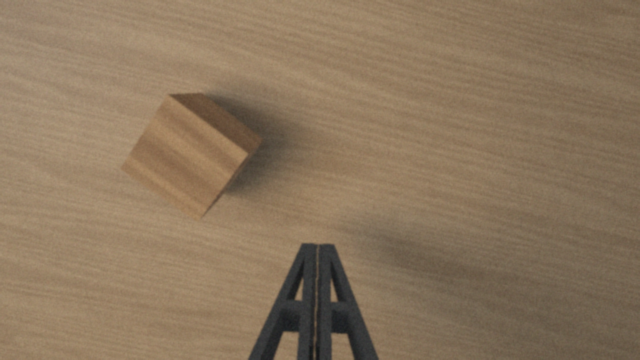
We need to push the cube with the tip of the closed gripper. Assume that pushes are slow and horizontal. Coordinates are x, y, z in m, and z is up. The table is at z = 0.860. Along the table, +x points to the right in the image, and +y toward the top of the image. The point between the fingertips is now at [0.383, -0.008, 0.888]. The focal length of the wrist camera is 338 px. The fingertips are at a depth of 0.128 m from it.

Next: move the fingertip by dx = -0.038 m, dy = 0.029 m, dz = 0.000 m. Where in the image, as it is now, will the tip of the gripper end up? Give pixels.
[211, 175]

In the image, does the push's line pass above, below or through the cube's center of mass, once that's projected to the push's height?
Through it

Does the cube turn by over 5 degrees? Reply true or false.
false
